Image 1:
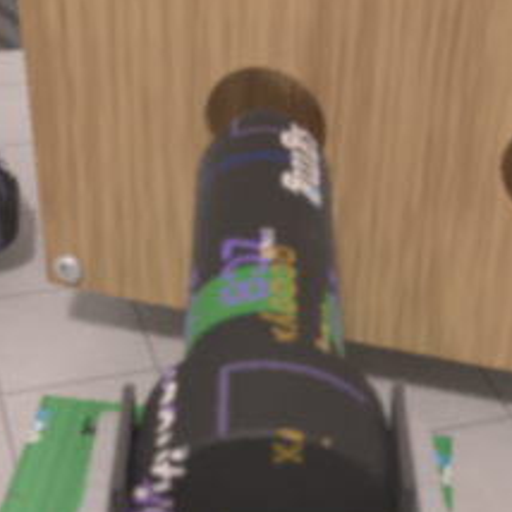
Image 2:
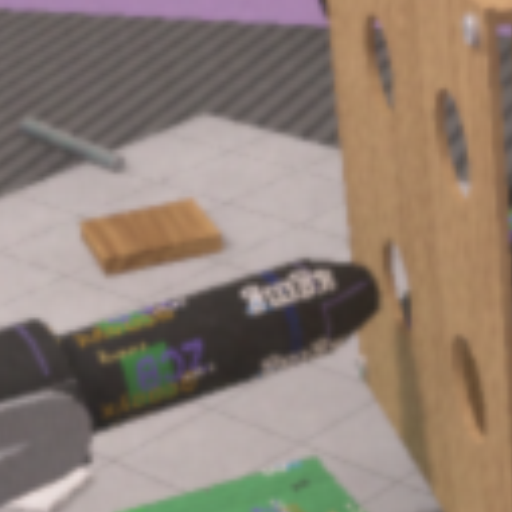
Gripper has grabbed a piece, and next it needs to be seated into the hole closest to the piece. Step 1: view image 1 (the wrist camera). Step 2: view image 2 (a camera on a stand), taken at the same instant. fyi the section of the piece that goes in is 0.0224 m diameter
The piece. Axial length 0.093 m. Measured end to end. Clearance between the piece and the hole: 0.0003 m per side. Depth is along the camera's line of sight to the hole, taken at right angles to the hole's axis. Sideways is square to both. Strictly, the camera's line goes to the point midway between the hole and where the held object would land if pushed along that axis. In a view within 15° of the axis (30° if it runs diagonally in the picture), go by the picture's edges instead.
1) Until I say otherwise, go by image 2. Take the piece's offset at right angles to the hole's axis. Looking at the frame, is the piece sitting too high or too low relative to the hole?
Too high
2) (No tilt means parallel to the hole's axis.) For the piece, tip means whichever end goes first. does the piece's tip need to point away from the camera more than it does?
no
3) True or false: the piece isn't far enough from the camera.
True
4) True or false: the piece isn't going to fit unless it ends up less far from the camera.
False
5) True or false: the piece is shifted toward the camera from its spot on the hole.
True
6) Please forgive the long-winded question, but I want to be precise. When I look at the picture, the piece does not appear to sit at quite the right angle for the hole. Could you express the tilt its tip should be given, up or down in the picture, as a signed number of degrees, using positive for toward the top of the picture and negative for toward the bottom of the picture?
-7°
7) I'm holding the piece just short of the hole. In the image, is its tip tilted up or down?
Up
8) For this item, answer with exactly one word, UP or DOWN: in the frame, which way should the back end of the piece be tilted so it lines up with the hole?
UP
